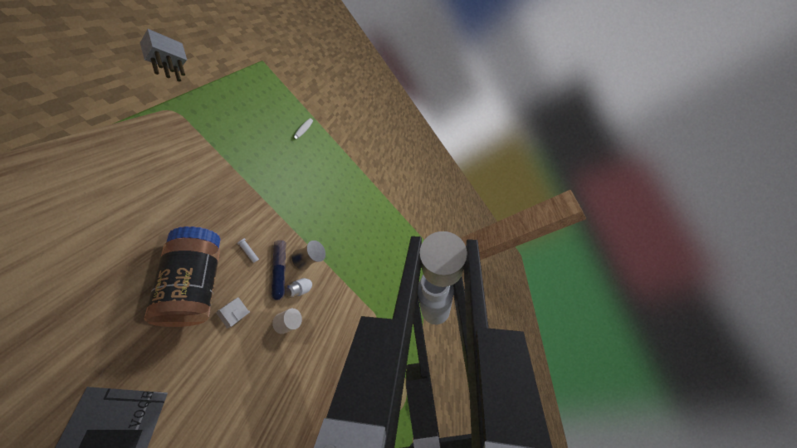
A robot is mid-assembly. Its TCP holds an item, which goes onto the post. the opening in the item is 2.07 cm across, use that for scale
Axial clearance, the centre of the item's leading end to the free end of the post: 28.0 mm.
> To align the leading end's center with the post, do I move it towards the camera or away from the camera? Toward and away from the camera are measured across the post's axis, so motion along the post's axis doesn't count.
towards

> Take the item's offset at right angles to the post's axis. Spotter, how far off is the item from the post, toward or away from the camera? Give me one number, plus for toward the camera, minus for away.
-1 mm

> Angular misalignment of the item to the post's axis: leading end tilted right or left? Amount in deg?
0°

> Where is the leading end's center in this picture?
x=442, y=266

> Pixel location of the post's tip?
x=435, y=281

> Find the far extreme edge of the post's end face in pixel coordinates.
x=435, y=268

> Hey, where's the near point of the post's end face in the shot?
x=434, y=295

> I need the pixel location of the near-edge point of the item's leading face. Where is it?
x=441, y=286

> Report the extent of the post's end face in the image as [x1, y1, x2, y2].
[421, 268, 449, 295]

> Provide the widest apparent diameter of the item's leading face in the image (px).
42

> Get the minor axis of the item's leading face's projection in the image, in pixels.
39

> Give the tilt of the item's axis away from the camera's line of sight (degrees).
19

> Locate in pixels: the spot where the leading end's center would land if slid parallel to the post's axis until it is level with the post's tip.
x=441, y=280

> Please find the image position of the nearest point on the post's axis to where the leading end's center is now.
x=435, y=268
